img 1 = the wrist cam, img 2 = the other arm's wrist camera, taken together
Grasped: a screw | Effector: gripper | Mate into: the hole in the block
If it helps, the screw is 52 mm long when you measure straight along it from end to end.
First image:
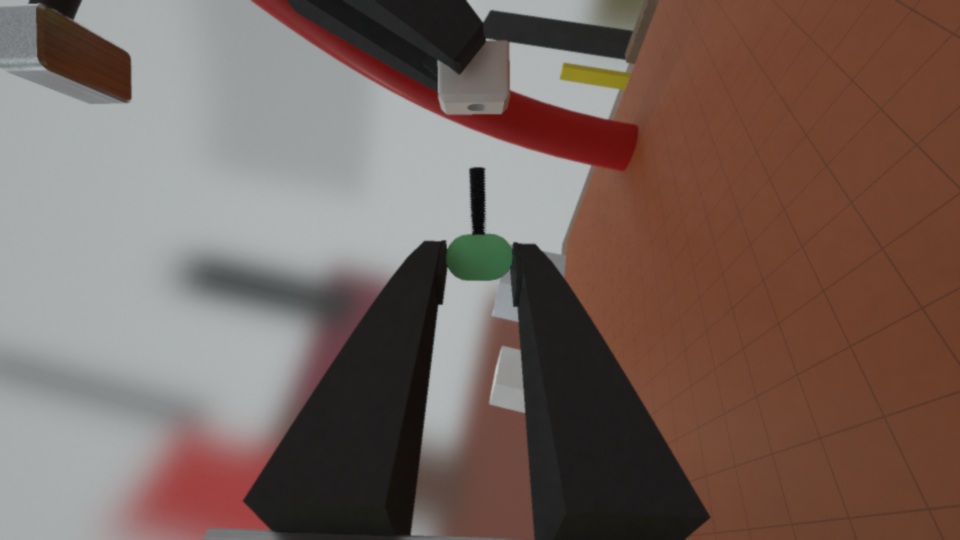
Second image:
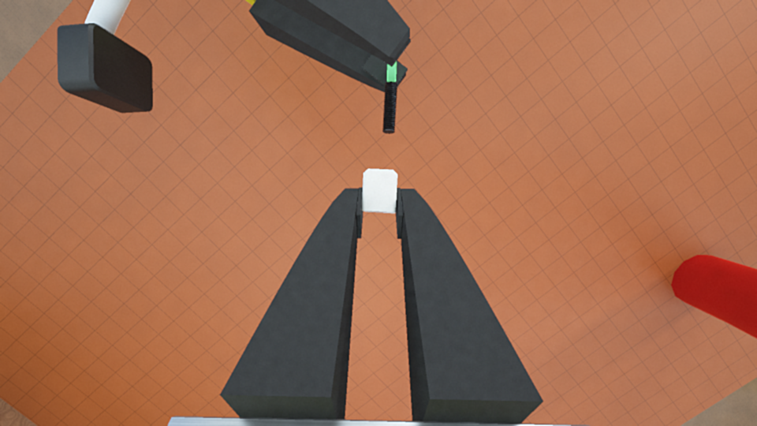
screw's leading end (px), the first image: [477, 168]
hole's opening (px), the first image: [477, 107]
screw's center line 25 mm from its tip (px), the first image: [478, 222]
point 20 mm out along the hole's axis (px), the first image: [477, 153]
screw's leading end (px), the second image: [388, 132]
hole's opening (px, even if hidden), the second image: [379, 173]
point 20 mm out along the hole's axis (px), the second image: [381, 141]
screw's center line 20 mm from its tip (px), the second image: [390, 100]
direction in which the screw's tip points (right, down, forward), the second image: [-0.06, 1.00, -0.03]
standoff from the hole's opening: 25.9 mm
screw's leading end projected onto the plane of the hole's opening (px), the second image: [386, 173]
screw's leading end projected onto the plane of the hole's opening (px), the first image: [476, 110]

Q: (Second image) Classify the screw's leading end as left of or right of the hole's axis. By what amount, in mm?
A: 4.1 mm right

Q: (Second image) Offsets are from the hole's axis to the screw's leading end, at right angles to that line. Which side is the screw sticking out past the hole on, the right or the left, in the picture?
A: right

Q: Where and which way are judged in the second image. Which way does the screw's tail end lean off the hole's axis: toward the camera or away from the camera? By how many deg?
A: 1 degree away

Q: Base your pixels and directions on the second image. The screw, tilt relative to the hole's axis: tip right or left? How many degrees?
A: 0 degrees

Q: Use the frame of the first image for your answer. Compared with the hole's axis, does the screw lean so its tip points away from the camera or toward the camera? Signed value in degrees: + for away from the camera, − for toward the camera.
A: 0

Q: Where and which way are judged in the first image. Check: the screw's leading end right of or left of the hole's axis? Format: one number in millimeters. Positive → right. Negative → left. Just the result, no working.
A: -0.3
